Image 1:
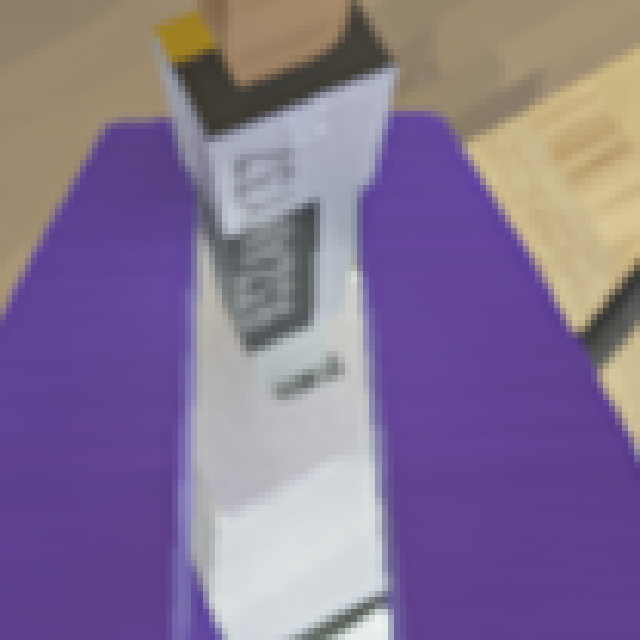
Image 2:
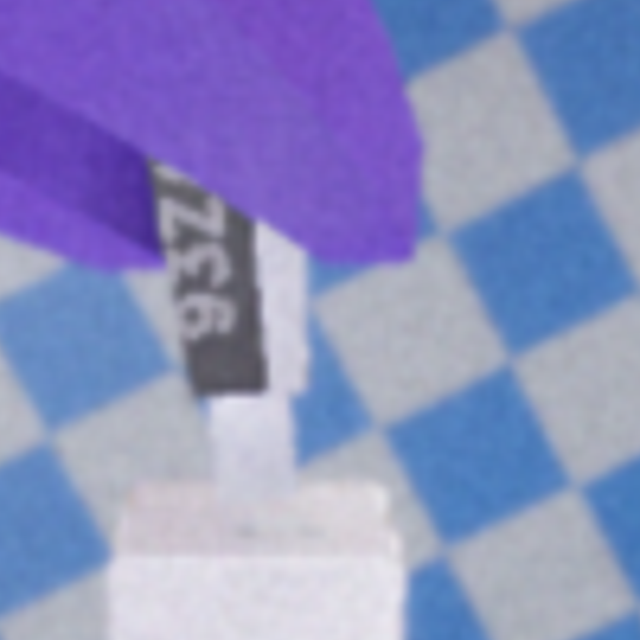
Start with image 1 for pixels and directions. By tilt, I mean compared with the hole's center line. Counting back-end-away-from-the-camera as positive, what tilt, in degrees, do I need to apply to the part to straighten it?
3.2 degrees
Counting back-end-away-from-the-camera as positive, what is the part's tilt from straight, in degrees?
-3.2 degrees
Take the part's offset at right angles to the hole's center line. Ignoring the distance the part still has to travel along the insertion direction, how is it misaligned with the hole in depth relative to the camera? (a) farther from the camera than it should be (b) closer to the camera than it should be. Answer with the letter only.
b
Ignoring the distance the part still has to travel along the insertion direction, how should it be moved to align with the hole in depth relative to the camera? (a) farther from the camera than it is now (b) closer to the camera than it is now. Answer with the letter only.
a
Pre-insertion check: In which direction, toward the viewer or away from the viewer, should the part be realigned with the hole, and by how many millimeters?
Away from the viewer, 0.6 mm
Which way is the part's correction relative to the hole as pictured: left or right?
Right
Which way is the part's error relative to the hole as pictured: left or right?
Left
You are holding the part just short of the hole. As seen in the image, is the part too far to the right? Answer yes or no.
No
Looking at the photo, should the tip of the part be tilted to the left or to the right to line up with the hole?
To the left.
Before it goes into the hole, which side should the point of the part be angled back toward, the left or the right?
It should be angled back toward the left.
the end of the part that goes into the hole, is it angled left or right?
right
